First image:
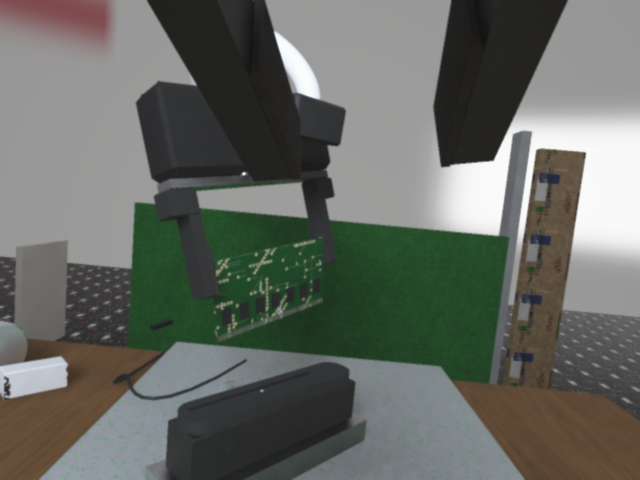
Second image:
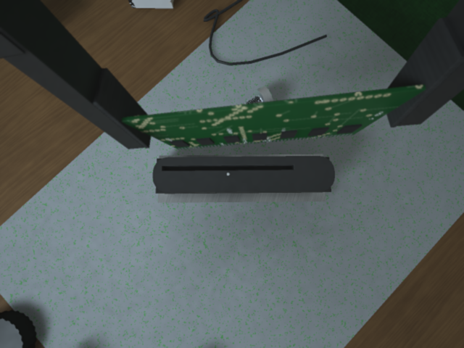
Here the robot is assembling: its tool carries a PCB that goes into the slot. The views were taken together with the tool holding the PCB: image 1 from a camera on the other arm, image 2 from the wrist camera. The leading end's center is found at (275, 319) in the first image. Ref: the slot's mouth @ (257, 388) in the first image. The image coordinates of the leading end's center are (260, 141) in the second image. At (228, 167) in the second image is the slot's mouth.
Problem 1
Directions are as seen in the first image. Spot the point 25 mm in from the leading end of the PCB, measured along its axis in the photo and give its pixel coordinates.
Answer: (274, 286)
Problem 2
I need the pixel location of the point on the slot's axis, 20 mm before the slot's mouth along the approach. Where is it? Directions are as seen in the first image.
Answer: (259, 359)
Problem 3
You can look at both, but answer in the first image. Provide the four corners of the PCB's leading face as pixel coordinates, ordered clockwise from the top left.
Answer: (219, 340), (319, 302), (320, 303), (220, 341)
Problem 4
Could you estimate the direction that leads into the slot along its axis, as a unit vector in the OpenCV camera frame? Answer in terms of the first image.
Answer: [-0.09, 0.99, 0.10]
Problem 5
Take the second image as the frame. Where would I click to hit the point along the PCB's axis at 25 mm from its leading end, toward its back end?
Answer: (259, 128)
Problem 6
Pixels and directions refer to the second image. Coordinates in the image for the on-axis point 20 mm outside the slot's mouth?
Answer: (227, 163)
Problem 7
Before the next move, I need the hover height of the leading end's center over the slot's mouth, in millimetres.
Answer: 42.1 mm
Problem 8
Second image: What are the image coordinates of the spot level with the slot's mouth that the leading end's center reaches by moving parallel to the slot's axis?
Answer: (253, 155)
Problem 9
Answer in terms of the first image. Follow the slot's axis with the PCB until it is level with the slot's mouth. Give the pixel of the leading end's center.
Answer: (270, 376)
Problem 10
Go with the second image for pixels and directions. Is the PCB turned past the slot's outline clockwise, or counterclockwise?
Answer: counterclockwise
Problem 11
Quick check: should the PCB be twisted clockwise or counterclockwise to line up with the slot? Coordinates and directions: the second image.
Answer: clockwise
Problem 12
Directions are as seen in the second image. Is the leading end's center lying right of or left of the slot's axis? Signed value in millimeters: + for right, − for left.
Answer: 19.3
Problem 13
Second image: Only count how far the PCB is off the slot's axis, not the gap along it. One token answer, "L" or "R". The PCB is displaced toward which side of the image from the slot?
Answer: R
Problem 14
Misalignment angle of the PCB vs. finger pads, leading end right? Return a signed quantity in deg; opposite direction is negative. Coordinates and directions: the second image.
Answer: 0
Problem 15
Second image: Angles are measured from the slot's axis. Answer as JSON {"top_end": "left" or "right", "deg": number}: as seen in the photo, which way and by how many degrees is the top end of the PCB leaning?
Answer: {"top_end": "left", "deg": 9}
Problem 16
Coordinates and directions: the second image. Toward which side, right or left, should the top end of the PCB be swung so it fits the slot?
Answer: right
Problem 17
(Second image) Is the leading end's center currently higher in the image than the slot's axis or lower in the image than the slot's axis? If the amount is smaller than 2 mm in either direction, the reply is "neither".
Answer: Higher
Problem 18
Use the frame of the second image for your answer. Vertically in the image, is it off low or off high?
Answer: High
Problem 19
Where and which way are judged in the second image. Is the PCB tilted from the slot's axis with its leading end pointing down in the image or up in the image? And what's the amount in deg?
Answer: Up, 1°
